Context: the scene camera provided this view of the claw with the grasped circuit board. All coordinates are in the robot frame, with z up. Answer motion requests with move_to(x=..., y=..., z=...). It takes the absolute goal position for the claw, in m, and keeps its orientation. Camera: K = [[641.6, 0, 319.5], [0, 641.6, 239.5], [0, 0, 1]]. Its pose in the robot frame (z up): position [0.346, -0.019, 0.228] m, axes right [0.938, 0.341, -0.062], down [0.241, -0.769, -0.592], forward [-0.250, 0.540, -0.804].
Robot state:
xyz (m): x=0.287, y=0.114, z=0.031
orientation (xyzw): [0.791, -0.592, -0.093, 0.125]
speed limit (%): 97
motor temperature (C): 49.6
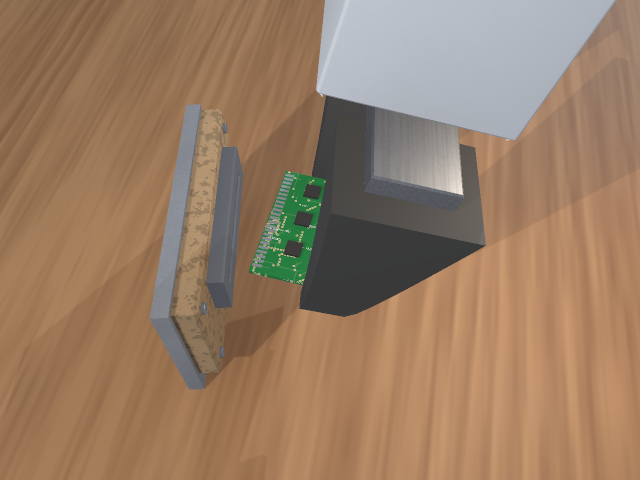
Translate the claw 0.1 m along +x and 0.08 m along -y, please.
move_to(x=0.387, y=0.034, z=0.031)
